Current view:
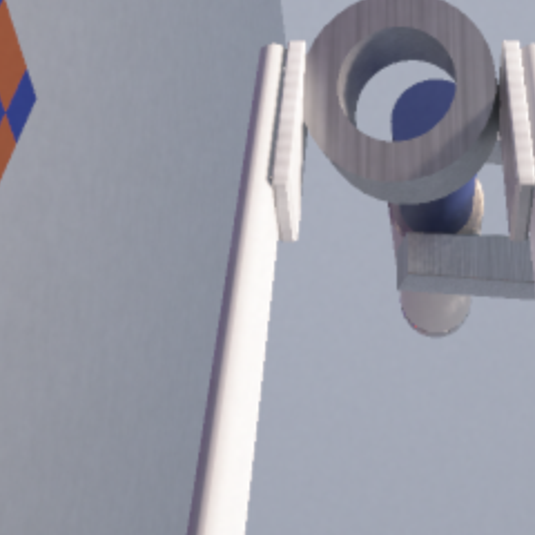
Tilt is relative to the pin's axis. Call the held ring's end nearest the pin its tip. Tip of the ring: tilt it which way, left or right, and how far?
6° to the left
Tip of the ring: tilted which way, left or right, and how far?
6° to the right
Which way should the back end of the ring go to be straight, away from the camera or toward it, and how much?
Away from the camera, 4 degrees.
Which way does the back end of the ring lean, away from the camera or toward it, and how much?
Toward the camera, 4 degrees.
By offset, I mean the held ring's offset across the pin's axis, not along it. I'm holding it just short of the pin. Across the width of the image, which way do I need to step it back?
To the right.
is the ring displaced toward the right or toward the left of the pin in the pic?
toward the left
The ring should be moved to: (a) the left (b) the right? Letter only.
b
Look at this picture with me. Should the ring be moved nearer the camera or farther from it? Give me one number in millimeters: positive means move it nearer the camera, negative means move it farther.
-2 mm
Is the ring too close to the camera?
Yes.
